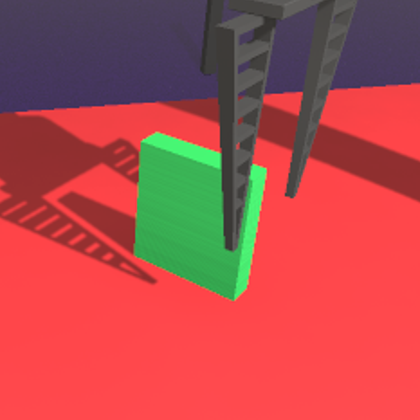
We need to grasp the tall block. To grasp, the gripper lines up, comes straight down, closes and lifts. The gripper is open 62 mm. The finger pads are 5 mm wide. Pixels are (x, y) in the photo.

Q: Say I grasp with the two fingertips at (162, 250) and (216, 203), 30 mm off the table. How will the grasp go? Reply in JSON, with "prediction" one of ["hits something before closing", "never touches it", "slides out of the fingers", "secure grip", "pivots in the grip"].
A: {"prediction": "secure grip"}
